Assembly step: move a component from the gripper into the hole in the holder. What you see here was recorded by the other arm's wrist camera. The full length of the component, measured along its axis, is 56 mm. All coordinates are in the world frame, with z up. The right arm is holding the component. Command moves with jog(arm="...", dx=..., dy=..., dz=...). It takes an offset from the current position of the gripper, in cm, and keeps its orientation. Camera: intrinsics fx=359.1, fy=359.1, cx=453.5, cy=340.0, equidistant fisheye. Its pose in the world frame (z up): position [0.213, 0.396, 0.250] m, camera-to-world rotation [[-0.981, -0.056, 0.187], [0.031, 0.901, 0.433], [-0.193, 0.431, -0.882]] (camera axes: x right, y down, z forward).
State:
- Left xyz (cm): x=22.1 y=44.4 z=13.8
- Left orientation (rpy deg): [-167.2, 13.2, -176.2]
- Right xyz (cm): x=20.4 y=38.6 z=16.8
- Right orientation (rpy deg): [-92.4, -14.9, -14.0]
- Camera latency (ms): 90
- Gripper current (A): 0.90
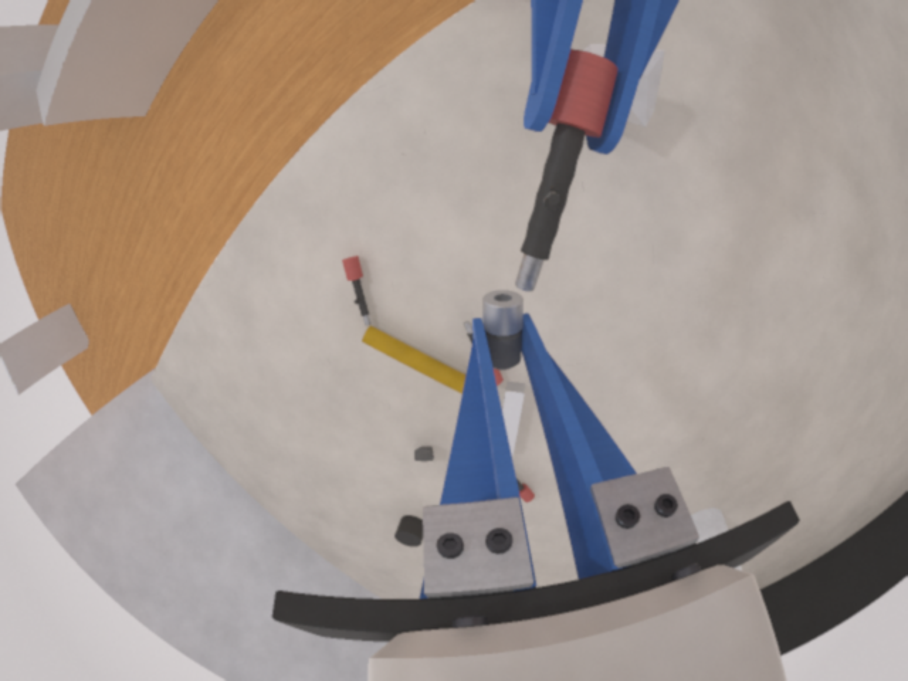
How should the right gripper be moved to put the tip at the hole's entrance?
jog(arm="right", dx=0.6, dy=1.0, dz=-2.1)
